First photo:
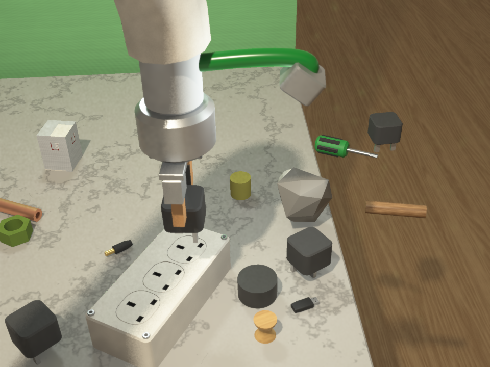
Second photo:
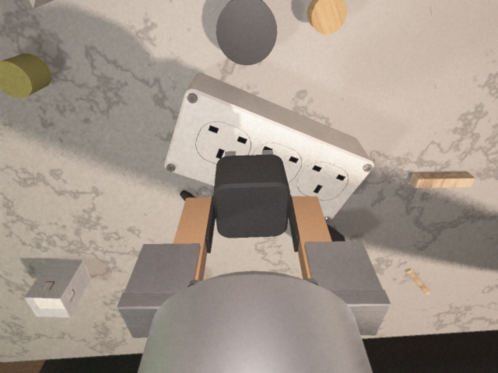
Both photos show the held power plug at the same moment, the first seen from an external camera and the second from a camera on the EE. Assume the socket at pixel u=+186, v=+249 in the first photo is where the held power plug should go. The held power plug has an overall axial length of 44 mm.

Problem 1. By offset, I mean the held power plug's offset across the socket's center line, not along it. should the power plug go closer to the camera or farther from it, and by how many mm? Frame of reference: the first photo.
farther from the camera, 20 mm
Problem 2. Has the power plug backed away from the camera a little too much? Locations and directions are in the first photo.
No
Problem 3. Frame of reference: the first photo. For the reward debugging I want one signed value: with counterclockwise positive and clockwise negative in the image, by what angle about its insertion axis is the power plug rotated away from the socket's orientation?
24°
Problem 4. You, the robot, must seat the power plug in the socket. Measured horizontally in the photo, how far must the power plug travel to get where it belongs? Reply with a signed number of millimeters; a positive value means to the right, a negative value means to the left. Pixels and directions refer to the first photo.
-2 mm
